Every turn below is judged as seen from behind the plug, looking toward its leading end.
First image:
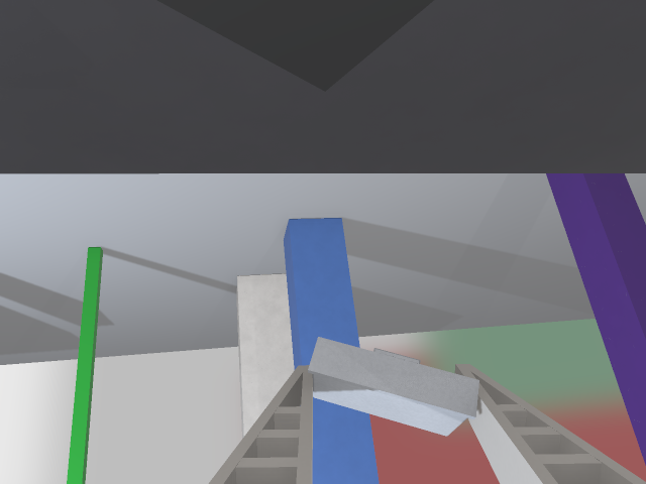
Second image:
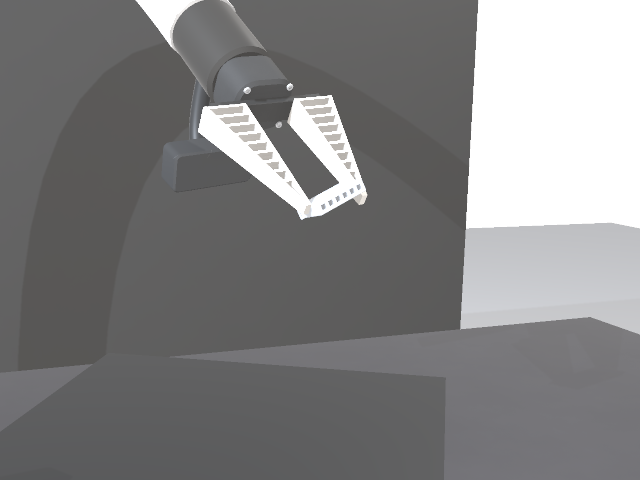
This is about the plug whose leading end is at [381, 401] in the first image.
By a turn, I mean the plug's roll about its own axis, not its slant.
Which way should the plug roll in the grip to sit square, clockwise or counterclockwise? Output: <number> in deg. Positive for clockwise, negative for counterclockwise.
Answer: -16
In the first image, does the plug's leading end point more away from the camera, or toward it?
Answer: away
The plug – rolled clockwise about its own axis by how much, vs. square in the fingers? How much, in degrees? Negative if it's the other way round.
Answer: 16
